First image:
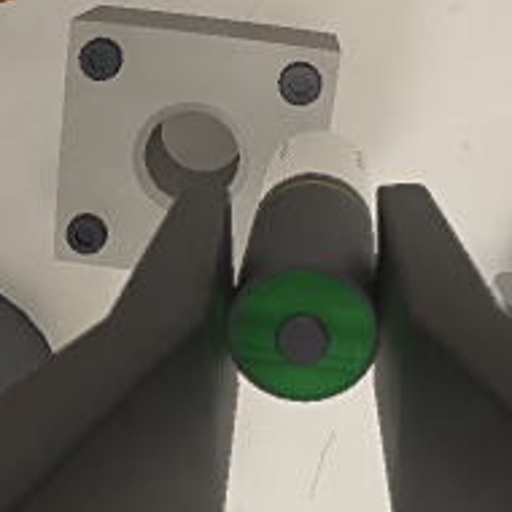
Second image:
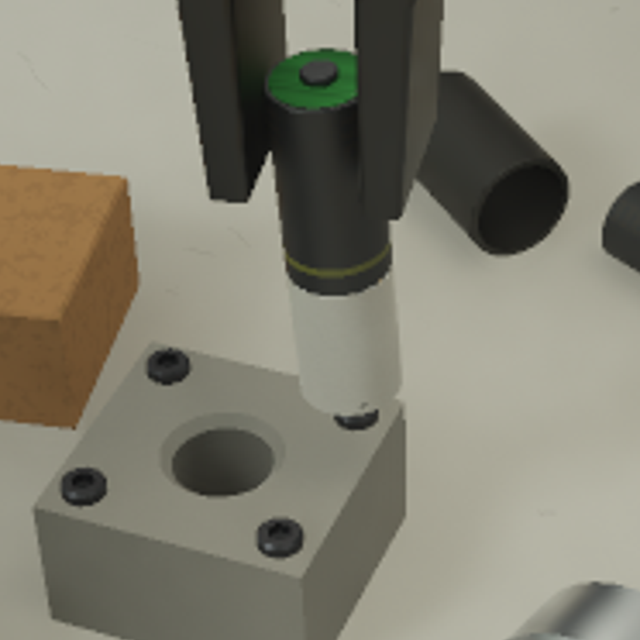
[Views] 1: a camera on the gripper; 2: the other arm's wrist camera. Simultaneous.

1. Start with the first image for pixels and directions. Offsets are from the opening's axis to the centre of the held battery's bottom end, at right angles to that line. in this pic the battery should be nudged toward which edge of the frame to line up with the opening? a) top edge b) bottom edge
b
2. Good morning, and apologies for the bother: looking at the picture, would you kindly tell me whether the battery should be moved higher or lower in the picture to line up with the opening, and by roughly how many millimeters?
Lower, by 1.1 mm
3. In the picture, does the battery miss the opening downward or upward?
It misses upward in the picture.
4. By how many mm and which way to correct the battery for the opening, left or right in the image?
19.5 mm left
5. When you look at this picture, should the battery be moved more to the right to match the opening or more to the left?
left
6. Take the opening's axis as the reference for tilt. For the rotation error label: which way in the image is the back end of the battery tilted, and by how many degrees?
Left, 2.8°
